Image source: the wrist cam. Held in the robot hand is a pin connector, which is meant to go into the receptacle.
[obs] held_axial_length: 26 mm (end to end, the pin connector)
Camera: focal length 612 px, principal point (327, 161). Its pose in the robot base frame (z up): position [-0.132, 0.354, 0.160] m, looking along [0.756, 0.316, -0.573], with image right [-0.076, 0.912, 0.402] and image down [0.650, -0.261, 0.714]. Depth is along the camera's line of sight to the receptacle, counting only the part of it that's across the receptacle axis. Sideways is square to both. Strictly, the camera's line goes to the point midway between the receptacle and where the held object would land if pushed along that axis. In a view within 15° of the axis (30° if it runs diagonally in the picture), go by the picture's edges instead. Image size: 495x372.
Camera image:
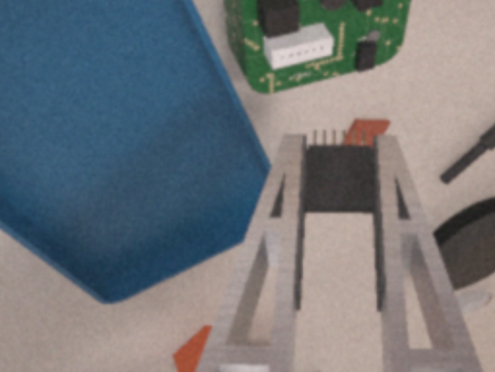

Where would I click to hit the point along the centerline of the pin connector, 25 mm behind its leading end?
(339, 205)
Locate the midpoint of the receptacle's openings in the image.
(302, 53)
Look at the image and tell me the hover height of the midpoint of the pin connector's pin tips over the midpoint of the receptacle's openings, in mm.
34 mm
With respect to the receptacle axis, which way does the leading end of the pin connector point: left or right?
Right
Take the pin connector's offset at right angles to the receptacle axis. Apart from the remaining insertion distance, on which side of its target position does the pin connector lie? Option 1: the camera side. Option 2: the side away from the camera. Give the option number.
1
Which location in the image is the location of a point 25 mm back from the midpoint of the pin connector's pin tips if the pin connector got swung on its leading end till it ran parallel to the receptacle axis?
(382, 201)
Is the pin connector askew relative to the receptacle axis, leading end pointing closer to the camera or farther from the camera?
Farther
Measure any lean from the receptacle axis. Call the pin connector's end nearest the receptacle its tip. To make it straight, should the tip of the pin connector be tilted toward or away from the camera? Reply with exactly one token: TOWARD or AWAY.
TOWARD
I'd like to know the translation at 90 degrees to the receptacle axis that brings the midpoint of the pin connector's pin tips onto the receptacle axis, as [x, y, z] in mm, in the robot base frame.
[1.3, 3.5, 0.0]
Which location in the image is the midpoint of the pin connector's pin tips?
(339, 130)
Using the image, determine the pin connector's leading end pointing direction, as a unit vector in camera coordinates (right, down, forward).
[0.01, -0.75, 0.67]
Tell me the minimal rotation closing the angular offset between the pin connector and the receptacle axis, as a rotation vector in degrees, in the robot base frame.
[-25, 1, 0]
